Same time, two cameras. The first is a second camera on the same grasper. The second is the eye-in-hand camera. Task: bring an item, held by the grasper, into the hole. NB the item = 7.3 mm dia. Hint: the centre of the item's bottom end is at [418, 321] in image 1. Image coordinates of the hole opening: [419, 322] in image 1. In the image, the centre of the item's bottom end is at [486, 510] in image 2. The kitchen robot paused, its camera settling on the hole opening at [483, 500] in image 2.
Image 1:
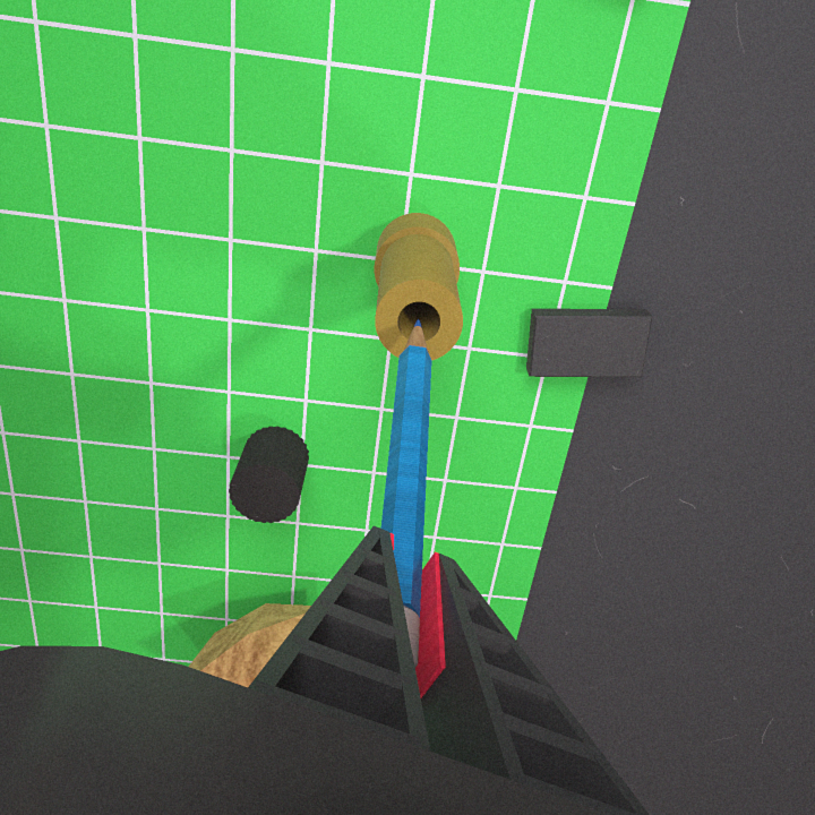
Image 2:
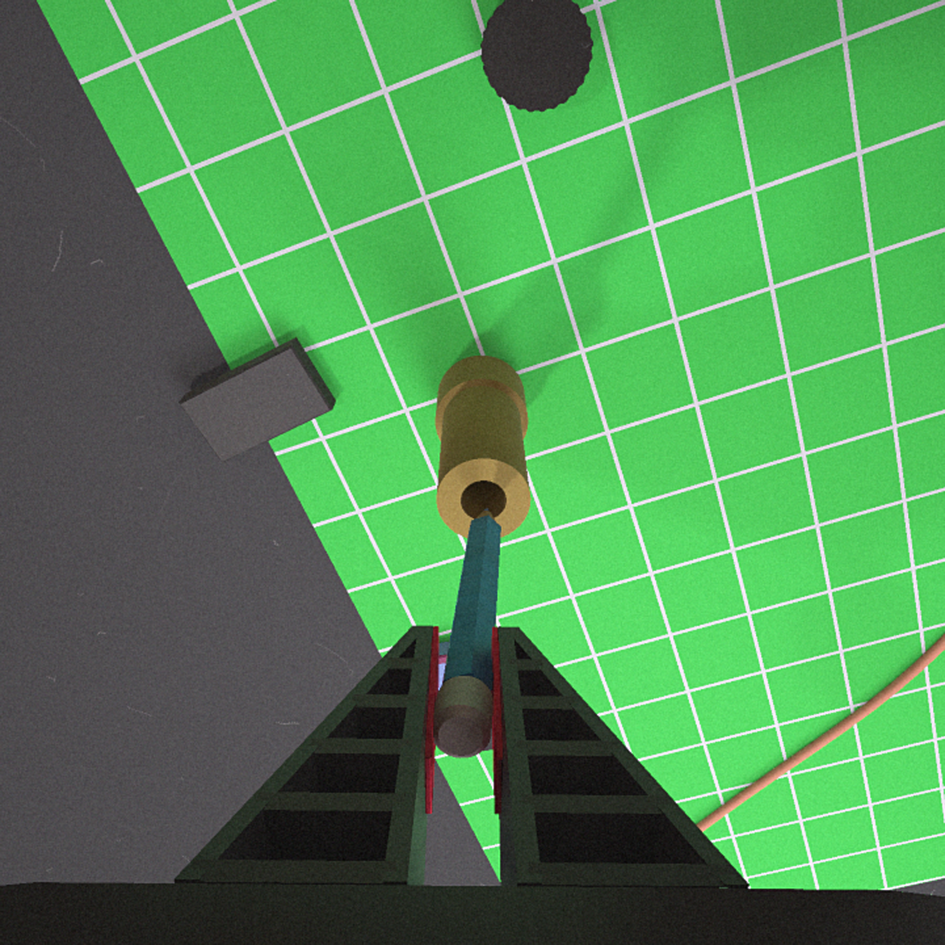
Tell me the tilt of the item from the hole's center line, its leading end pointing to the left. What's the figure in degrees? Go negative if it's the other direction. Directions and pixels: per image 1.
-4
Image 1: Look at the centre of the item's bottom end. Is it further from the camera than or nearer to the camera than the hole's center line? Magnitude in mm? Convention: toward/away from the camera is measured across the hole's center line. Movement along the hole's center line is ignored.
Nearer, 1.2 mm
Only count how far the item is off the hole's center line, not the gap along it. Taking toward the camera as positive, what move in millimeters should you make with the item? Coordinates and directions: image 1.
-1.2 mm
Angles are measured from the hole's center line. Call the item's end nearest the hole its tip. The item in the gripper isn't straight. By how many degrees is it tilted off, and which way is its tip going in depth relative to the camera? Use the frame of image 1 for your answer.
12°, tip toward the camera
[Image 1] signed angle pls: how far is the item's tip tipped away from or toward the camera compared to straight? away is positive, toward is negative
-12°
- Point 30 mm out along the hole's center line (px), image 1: [421, 374]
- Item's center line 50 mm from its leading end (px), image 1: [406, 472]
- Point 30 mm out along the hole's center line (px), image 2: [485, 577]
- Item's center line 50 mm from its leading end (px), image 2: [476, 601]
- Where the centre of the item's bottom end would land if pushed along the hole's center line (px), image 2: [486, 504]
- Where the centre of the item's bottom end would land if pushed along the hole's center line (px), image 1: [418, 317]
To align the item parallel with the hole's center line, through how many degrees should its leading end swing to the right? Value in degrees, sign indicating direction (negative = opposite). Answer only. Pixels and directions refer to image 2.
-3
